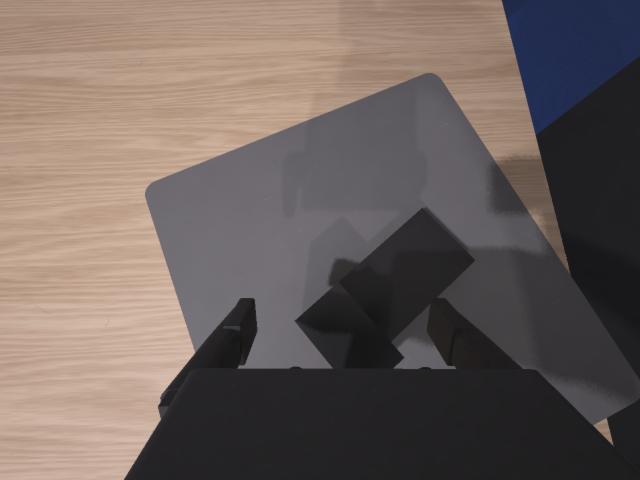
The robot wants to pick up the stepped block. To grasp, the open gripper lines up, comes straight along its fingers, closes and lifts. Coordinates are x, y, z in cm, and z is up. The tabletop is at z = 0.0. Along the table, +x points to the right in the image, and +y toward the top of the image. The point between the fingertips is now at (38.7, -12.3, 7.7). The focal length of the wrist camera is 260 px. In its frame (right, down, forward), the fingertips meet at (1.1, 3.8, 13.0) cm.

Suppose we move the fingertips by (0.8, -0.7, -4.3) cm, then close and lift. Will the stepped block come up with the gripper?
Yes
